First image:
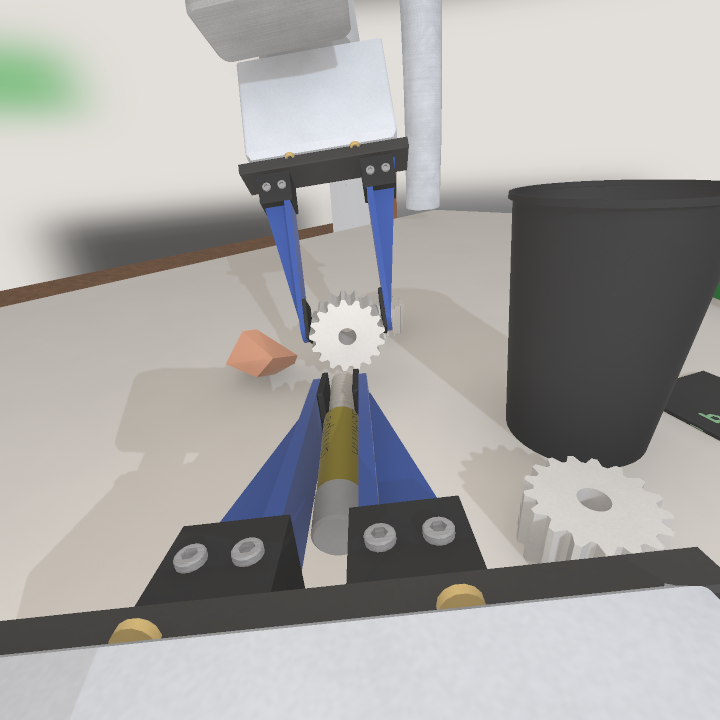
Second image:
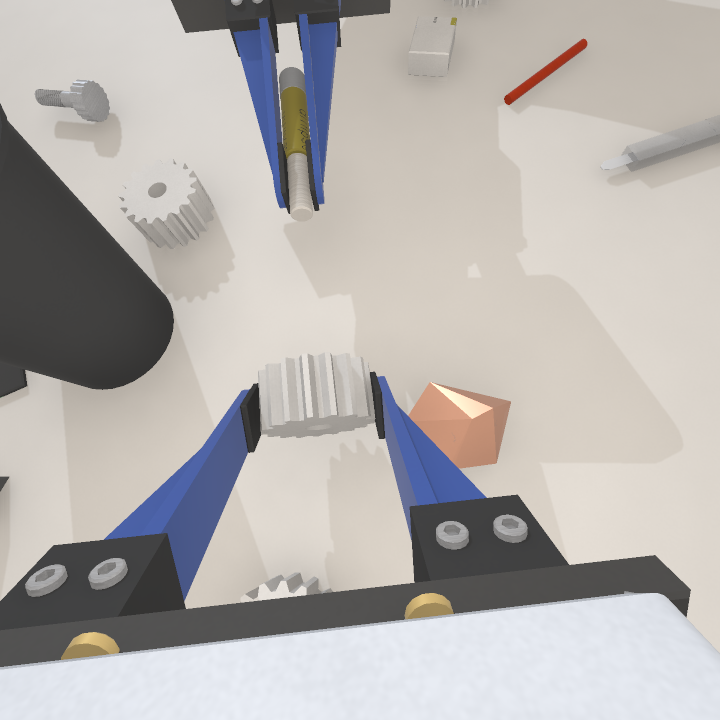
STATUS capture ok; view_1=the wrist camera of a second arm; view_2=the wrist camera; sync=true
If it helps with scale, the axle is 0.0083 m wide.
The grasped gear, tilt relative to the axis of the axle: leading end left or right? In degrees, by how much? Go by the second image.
1.3° left
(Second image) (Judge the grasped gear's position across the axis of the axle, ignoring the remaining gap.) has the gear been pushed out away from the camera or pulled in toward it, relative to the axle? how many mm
pushed out away from the camera, 5.4 mm
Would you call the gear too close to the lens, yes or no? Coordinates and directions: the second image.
No
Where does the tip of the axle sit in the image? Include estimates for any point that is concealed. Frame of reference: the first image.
(343, 381)
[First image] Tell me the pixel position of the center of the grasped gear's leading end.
(347, 336)
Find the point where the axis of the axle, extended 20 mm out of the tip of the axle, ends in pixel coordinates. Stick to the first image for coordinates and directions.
(344, 358)
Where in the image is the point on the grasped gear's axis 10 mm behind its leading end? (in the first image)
(347, 329)
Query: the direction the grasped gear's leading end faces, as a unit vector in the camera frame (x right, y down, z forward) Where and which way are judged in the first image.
[0.04, 0.40, -0.91]
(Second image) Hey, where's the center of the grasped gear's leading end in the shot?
(314, 371)
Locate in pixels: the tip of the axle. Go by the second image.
(301, 215)
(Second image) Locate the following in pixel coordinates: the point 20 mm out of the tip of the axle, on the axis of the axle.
(305, 263)
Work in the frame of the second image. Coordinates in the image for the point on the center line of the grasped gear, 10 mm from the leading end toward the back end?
(316, 400)
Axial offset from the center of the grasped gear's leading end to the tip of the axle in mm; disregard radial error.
57.8 mm
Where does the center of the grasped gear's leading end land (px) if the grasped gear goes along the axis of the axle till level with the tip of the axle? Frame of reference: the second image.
(303, 224)
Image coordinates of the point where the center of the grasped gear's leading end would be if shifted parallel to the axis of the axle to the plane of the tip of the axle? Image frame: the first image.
(346, 395)
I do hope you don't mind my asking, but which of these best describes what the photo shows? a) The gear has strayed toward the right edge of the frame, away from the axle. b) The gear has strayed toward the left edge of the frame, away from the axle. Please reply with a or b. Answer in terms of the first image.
a
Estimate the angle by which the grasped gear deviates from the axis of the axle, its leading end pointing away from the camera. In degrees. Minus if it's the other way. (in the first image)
-0.2
